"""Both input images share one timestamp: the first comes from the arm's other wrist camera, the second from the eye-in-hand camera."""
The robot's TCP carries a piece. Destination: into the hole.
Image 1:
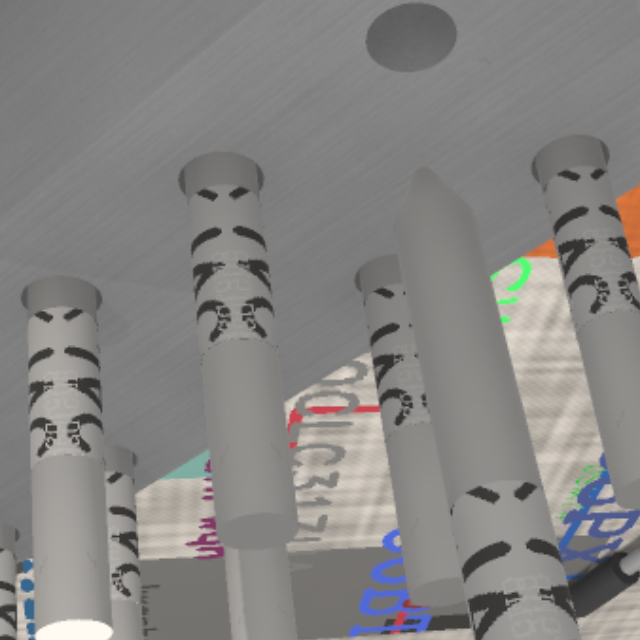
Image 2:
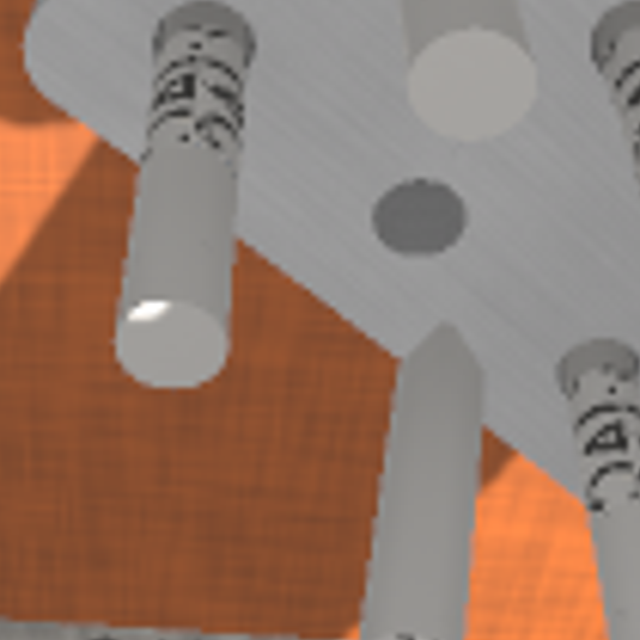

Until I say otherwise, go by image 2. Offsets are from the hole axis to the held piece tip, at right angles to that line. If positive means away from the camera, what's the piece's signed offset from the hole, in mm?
+1.6 mm
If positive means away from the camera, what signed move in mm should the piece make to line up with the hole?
-1.6 mm
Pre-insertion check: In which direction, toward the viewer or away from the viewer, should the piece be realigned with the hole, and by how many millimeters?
Toward the viewer, 1.6 mm
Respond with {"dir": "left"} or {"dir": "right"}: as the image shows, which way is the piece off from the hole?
{"dir": "right"}
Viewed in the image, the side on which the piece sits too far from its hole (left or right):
Right
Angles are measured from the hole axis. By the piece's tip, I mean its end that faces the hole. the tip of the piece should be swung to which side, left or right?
left
